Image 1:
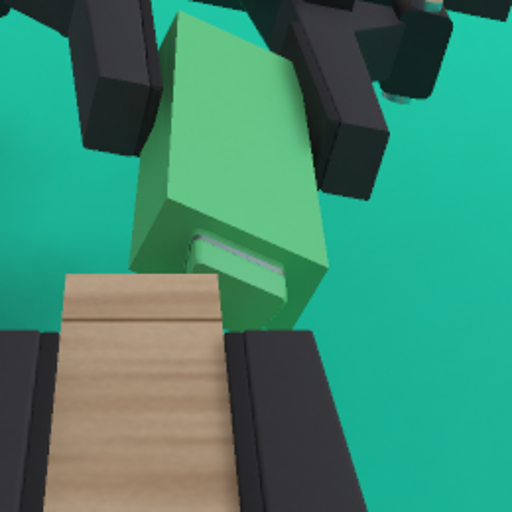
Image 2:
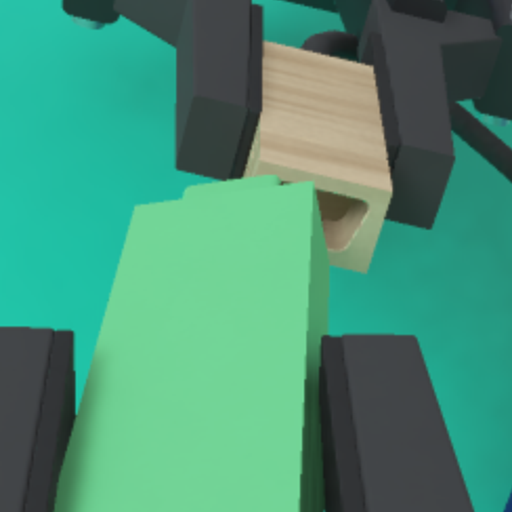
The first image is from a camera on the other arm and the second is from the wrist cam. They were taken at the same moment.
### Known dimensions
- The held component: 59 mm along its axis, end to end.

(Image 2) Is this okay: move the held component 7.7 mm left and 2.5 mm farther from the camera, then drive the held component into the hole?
Not yet. That move goes the wrong way. Swing the held component's rear end 2.5 deg right, pivoting on its tip. Twist it 25.0 deg clockwise, as seen from its rear end. Move the held component 7.7 mm right and 2.5 mm farther from the camera. Then slide it straight in.
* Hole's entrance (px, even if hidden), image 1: (141, 319)
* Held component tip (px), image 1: (229, 303)
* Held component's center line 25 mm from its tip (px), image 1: (226, 182)
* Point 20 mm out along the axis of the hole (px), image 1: (141, 216)
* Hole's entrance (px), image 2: (313, 217)
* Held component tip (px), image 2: (236, 204)
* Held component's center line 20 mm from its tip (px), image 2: (221, 307)
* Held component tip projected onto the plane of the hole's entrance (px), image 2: (237, 194)
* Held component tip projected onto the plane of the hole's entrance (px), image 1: (230, 315)
